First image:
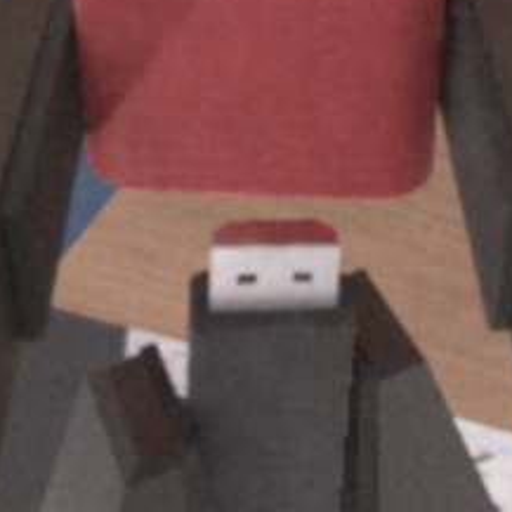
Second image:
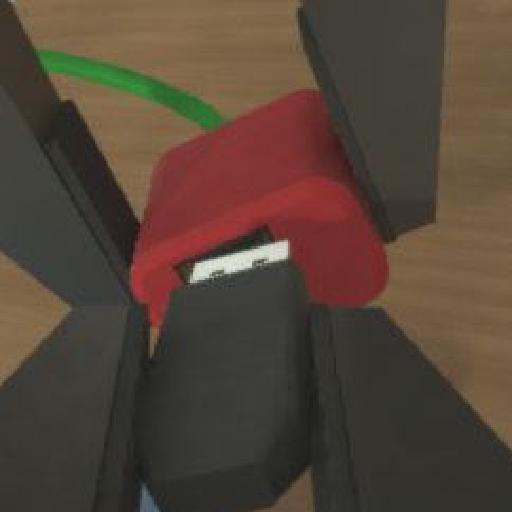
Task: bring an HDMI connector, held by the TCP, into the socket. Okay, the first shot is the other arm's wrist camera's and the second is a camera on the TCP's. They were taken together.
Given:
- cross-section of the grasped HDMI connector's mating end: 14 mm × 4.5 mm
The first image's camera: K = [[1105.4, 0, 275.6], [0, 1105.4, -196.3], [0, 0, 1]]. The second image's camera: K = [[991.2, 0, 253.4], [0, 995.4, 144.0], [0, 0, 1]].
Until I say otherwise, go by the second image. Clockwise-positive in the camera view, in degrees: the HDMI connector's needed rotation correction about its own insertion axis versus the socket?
-8°
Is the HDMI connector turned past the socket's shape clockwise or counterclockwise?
clockwise
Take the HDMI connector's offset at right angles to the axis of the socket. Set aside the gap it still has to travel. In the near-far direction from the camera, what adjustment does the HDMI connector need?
Move it farther from the camera.
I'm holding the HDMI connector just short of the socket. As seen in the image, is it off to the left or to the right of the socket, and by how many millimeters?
To the right, 3 mm
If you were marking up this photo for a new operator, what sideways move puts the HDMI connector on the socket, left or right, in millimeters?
Left, 3 mm
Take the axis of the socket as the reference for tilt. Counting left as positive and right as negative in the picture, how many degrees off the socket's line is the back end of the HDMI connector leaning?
4°
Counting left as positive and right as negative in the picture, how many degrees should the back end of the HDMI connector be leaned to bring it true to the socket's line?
-4°
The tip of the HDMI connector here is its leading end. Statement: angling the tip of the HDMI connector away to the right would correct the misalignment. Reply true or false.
false
